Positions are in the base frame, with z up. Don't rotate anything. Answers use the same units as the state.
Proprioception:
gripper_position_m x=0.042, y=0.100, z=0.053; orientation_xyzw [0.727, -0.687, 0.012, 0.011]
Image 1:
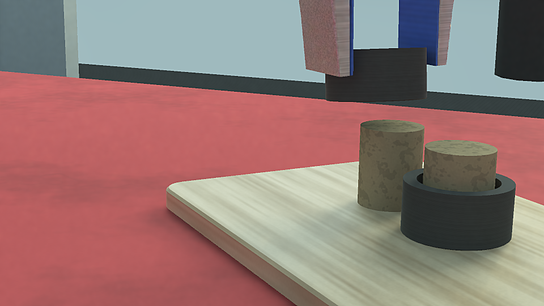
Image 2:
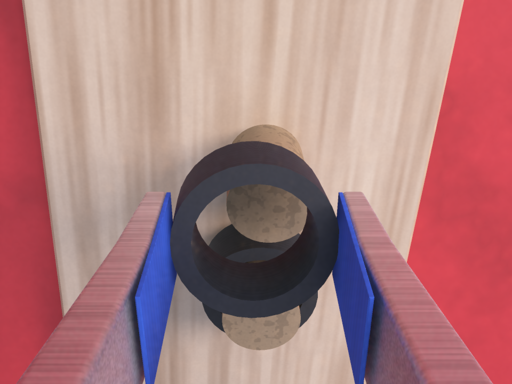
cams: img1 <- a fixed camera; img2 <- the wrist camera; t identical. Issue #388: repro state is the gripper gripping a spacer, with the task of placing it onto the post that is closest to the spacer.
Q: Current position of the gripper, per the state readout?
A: x=0.042, y=0.100, z=0.053

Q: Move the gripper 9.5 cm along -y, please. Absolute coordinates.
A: x=0.042, y=0.005, z=0.053

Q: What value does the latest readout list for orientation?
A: [0.727, -0.687, 0.012, 0.011]
